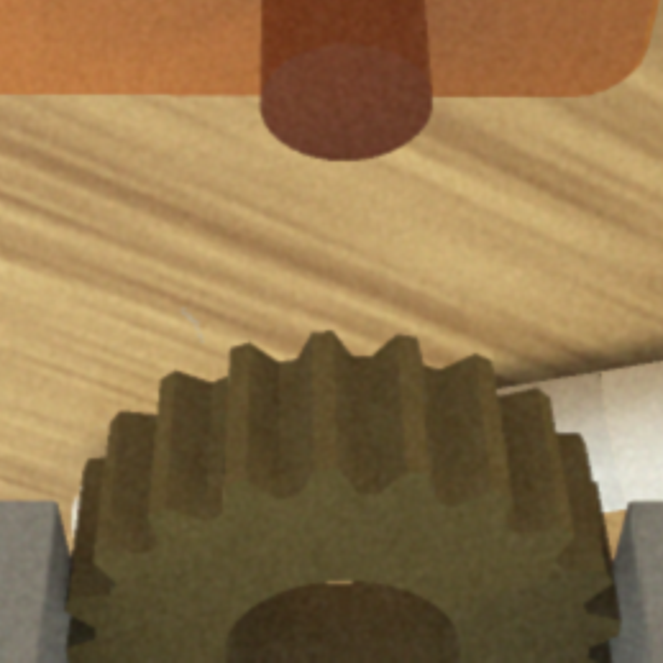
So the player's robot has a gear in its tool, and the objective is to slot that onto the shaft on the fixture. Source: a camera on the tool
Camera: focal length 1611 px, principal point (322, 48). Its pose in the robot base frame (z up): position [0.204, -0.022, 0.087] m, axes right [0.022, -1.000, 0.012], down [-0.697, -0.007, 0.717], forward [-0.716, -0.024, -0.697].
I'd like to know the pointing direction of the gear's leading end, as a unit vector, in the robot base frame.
[-0.18, 0.00, -0.98]

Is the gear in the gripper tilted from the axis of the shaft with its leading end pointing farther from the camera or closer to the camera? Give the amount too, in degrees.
farther, 10 degrees

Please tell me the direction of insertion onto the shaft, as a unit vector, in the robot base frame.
[0.00, 0.00, -1.00]

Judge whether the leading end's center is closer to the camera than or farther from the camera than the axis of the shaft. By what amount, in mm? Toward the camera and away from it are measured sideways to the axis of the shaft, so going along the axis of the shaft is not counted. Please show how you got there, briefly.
Leading end at (338, 514), shaft at (346, 105)
Gap along the axis ≈ 22.9 mm
Pushed straight on, it lands at (332, 235)
Its miss has a component of 129.8 px farther from the camera
Scale that way ≈ 8.91 px/mm
Offset = 129.8 / 8.91 = 14.6 mm
So: farther, 14.6 mm

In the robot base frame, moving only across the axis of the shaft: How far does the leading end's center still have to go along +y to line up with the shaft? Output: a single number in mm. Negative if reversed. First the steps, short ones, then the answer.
Move right ≈ 1.2 mm, along [0.05, -1.00, 0.00]
Move farther from the camera ≈ -14.6 mm, along [-1.00, -0.05, 0.00]
y: 1.2 × -1.0 + -14.6 × -0.05 = -0.5 mm
So: -0.5

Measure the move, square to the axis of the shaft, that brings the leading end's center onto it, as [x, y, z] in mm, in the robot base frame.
[14.6, -0.5, 0.0]

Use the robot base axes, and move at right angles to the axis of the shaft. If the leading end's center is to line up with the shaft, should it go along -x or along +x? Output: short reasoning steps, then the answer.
Move right ≈ 1.2 mm, along [0.05, -1.00, 0.00]
Move farther from the camera ≈ -14.6 mm, along [-1.00, -0.05, 0.00]
x: 1.2 × 0.05 + -14.6 × -1.0 = 14.7 mm
So: +x
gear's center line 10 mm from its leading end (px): (342, 650)
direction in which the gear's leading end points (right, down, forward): [-0.02, -0.58, 0.81]
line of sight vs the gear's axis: 52 degrees
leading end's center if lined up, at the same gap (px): (354, 393)
